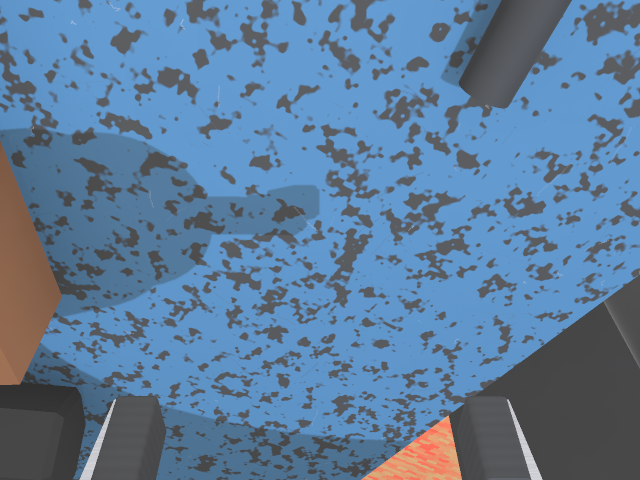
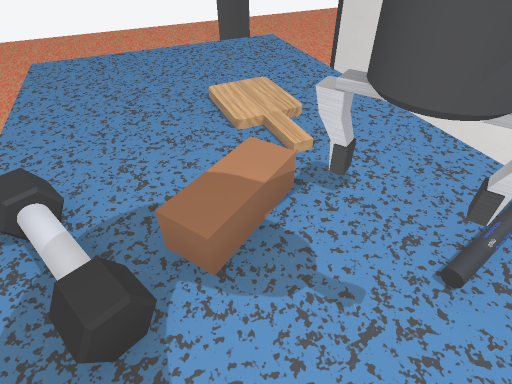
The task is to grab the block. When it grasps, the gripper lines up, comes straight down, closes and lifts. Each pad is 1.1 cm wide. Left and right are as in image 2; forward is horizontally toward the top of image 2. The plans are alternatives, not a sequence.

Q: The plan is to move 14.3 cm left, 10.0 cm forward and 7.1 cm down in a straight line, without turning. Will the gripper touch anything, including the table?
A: Yes.

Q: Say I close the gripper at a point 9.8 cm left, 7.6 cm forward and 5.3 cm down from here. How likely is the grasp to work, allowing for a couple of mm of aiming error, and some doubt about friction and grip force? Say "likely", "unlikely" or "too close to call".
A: too close to call

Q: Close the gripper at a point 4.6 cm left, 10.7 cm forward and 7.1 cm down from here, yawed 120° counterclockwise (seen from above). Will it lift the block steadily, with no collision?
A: No

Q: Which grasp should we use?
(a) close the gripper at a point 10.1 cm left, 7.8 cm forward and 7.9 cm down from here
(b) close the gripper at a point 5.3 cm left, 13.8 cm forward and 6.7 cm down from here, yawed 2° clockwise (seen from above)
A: (a)

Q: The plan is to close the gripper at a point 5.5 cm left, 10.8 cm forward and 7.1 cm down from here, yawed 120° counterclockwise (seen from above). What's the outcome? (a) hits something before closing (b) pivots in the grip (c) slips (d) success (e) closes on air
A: c

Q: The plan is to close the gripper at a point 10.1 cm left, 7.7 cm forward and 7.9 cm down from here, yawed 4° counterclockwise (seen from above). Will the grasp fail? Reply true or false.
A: false
